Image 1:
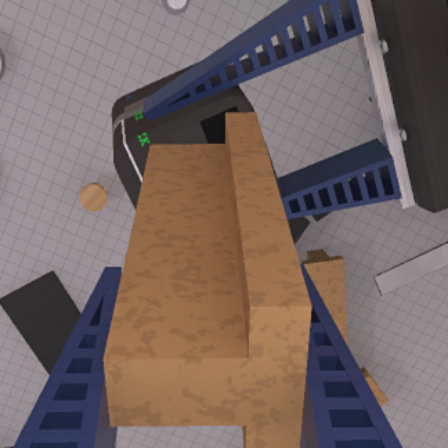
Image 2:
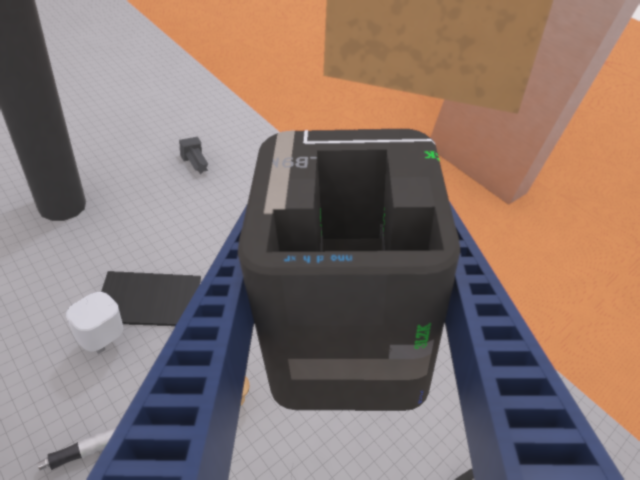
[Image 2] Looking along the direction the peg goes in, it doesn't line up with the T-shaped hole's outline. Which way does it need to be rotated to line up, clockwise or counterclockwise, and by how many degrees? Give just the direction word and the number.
counterclockwise 21
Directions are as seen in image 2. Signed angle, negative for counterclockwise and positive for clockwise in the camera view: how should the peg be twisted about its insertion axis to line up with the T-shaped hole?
-21°
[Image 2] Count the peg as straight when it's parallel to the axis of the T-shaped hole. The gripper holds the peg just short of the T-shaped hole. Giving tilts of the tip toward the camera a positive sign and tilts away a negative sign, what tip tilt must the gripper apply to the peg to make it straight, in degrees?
-6°
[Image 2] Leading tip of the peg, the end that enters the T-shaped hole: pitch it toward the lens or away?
Away
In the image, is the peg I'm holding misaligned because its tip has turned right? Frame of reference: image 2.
No
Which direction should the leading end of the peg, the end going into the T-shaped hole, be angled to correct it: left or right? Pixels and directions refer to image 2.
right
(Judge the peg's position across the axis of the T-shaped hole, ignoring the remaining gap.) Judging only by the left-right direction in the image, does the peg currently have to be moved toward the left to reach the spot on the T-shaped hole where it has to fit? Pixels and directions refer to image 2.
Yes
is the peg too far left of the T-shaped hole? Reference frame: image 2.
no
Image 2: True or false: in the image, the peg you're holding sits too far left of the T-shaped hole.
False
